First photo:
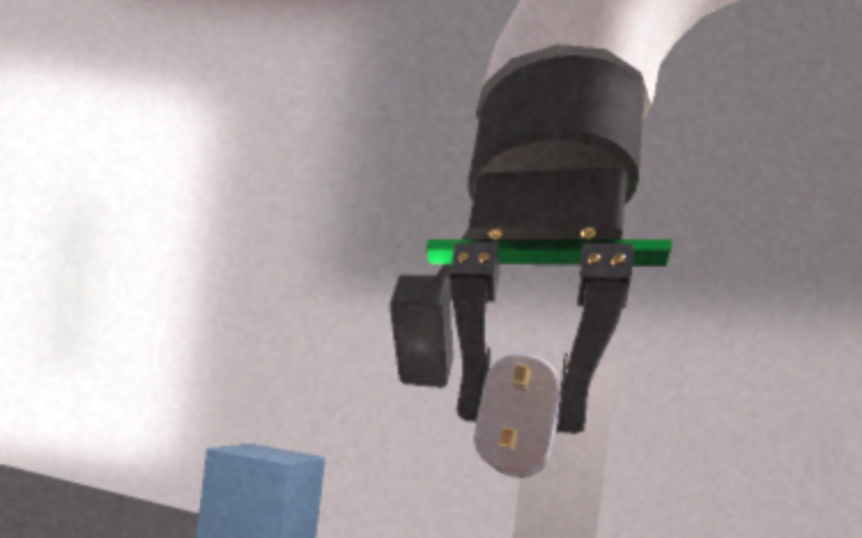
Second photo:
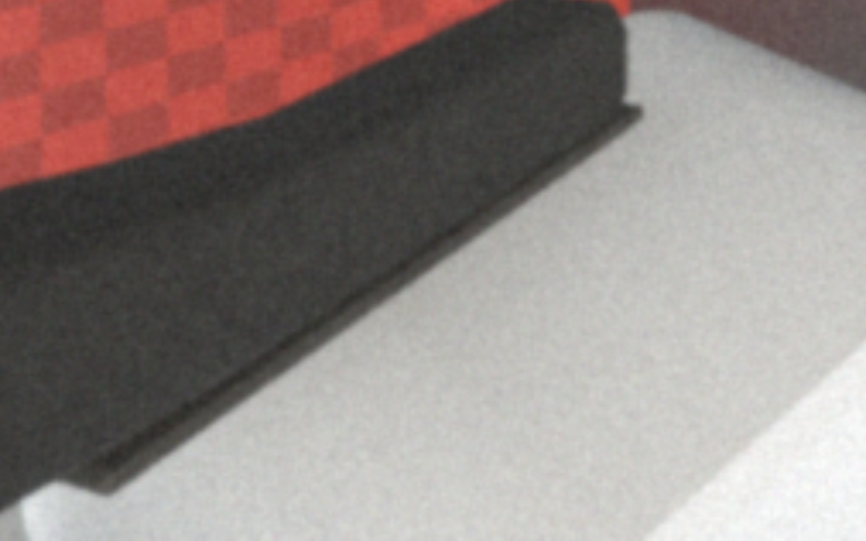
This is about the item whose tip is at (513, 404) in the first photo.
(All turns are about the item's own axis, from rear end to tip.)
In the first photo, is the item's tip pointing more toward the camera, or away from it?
toward
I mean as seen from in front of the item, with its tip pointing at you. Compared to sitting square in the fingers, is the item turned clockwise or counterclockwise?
clockwise
